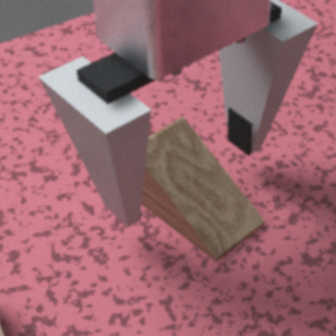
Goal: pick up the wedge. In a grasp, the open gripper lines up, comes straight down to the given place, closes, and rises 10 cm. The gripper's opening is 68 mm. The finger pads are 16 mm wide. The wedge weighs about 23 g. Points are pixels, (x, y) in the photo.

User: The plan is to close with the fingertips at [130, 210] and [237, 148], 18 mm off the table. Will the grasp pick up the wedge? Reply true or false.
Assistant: true
